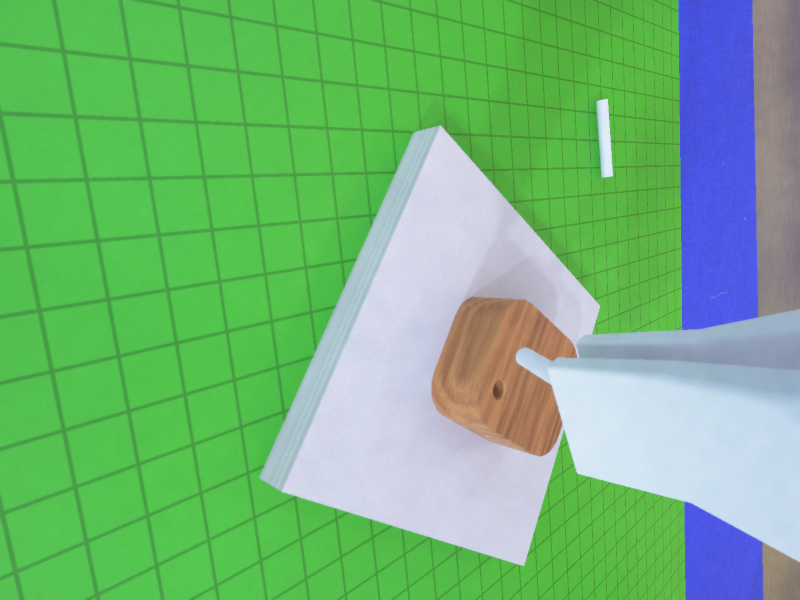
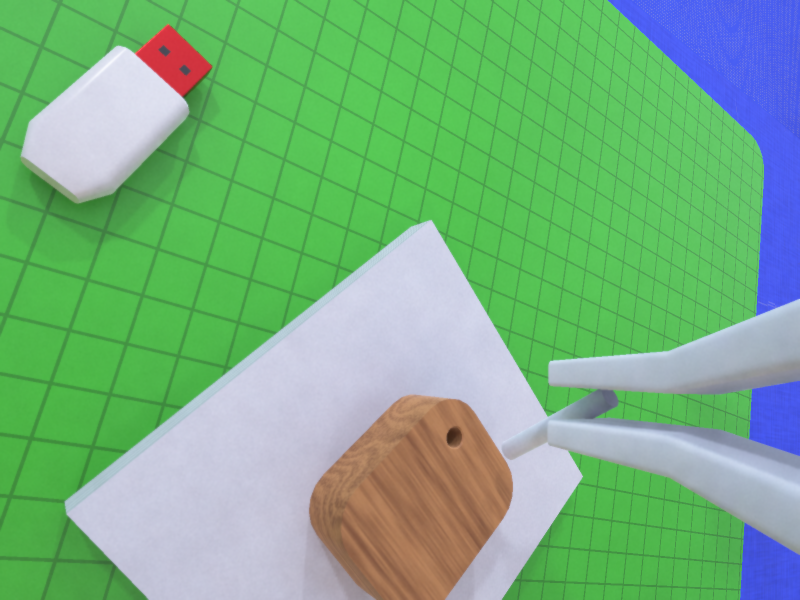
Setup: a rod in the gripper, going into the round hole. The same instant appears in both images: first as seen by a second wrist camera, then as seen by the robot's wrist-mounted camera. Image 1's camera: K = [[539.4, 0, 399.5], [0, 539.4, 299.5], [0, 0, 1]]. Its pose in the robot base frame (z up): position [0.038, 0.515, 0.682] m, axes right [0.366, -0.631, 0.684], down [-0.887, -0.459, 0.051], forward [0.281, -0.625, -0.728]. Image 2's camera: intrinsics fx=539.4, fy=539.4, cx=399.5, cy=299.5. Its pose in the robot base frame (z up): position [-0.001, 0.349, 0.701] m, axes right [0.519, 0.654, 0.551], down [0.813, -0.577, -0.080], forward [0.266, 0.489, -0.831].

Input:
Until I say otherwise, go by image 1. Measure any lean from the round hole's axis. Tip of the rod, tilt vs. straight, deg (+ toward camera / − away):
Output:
-25°
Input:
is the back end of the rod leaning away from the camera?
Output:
no
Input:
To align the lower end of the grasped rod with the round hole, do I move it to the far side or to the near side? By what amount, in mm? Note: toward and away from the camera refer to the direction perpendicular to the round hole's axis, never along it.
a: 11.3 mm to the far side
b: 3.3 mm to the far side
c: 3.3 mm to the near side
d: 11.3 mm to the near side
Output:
b
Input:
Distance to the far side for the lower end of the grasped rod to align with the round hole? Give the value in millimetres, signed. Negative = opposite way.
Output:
+3.3
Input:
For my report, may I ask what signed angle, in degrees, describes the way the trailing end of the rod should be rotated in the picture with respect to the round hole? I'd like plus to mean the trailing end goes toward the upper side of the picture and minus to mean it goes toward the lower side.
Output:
+14°
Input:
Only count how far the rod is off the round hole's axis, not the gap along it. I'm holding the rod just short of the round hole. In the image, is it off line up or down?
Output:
up
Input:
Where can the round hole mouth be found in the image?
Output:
[499, 389]
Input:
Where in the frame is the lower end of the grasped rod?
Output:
[524, 356]
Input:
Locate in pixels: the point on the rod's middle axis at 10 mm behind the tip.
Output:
[545, 369]
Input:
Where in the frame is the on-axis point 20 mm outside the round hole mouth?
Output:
[570, 404]
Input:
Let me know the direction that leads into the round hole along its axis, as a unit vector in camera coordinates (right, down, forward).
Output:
[-0.68, -0.05, 0.73]
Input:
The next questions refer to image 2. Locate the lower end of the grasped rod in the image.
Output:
[508, 450]
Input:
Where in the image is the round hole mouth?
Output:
[455, 437]
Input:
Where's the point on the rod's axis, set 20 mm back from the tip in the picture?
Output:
[572, 416]
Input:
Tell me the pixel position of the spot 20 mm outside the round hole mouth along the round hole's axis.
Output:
[517, 450]
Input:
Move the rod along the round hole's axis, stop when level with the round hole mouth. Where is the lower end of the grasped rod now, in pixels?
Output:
[485, 445]
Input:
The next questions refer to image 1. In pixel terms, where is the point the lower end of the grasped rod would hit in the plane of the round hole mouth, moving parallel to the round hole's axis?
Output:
[497, 352]
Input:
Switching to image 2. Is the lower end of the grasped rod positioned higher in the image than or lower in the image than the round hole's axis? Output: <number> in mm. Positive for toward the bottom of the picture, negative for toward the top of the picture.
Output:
+0.3
